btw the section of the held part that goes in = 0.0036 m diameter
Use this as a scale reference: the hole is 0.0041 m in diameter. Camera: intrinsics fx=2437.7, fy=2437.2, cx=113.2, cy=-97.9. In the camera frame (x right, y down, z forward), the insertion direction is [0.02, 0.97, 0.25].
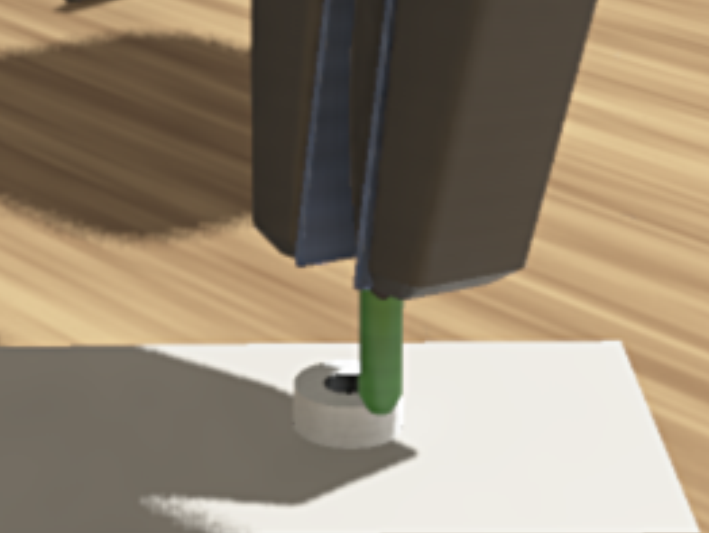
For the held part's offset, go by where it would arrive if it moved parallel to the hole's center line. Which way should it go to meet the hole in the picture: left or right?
Left
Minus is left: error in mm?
3 mm
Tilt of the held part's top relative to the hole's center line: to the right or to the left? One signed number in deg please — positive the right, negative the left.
0
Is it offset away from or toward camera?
Toward
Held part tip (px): [380, 409]
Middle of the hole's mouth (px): [348, 383]
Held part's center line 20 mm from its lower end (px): [382, 173]
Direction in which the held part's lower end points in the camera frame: [0.02, 0.97, 0.25]
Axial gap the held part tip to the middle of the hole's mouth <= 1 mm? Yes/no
Yes
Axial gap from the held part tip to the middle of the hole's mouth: 0 mm
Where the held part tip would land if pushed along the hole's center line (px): [380, 410]
